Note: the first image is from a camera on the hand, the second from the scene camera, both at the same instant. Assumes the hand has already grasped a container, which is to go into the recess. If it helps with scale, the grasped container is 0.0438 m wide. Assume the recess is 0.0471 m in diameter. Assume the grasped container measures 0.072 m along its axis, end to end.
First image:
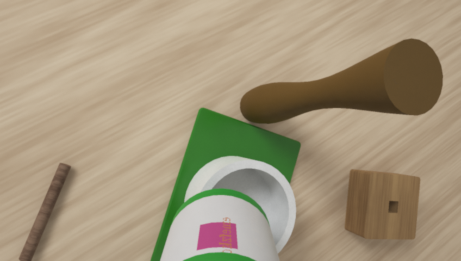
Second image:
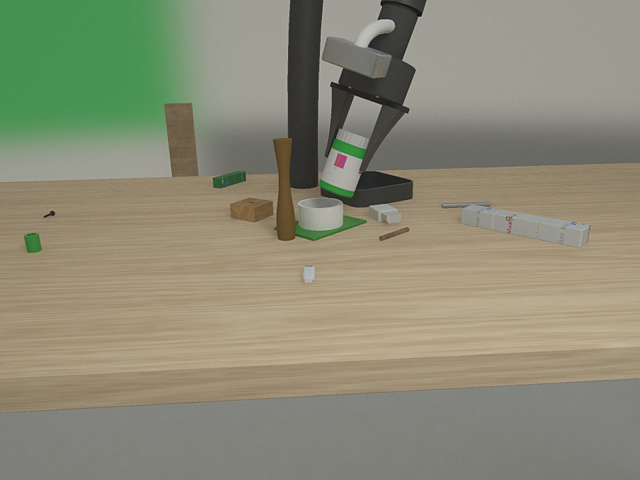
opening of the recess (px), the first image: (247, 214)
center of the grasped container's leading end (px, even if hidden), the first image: (220, 232)
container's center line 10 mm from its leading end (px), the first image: (220, 245)
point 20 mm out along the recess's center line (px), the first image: (263, 225)
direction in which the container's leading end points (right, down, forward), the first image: [-0.02, -0.22, 0.98]
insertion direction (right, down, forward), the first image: [-0.31, 0.00, 0.95]
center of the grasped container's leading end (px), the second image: (335, 191)
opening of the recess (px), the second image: (320, 202)
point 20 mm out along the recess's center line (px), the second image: (319, 187)
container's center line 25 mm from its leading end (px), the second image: (342, 172)
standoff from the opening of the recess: 15 mm
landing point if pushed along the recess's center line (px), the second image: (335, 203)
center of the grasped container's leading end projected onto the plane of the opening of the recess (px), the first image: (211, 223)
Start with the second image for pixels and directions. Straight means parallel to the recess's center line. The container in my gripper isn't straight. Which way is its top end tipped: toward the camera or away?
Away from the camera.
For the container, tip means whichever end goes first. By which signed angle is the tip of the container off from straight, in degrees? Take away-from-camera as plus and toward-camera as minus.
-5°
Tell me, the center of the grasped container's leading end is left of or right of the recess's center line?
right
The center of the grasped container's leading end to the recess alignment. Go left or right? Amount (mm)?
left, 18 mm
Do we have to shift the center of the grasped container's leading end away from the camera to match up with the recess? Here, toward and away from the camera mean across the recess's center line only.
yes
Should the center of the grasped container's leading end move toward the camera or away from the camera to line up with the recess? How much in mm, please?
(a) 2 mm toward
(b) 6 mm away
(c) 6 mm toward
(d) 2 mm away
b
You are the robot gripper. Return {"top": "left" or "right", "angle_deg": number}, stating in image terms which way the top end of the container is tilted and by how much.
{"top": "right", "angle_deg": 21}
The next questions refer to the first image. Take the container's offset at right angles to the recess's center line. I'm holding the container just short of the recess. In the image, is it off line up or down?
down
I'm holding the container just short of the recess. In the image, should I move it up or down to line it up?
up
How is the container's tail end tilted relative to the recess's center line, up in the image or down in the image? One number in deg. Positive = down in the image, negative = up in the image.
+13
